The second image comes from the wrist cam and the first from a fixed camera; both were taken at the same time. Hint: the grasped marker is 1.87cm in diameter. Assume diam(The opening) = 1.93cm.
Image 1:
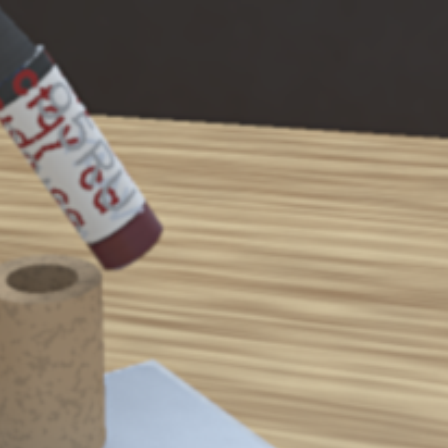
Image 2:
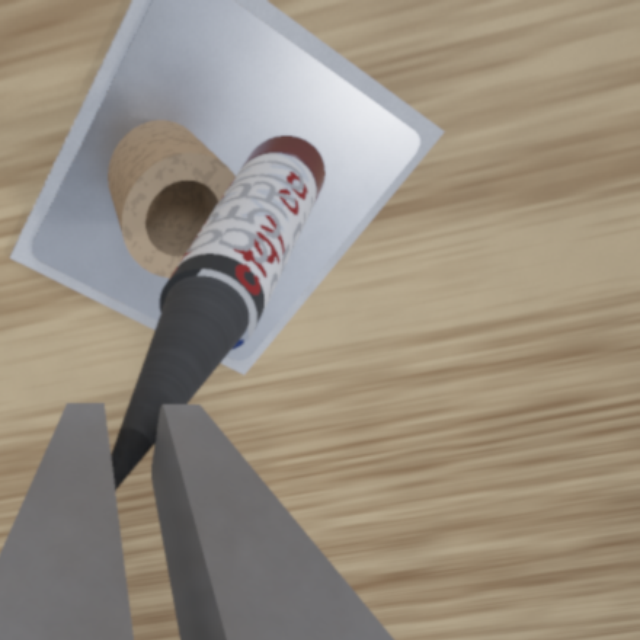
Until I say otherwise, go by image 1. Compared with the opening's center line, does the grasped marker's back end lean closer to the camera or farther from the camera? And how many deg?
4° farther
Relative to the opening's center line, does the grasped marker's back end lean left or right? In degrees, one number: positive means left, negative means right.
32
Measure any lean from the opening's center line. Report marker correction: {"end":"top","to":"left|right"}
{"end":"top","to":"right"}
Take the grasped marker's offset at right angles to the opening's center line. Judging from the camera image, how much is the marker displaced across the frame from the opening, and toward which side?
24 mm toward the right
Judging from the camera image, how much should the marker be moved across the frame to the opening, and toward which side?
24 mm toward the left
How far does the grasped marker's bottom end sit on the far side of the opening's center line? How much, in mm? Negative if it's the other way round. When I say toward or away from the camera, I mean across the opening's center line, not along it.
-1
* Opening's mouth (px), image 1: (42, 278)
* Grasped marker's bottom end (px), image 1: (134, 250)
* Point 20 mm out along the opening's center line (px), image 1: (38, 205)
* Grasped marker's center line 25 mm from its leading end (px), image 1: (80, 171)
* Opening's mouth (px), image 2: (182, 219)
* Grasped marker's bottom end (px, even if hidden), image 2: (284, 174)
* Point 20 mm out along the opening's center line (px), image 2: (198, 245)
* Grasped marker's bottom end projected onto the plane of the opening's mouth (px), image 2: (274, 167)
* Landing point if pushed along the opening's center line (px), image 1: (135, 276)
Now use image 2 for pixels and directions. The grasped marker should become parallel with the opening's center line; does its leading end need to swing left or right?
Left
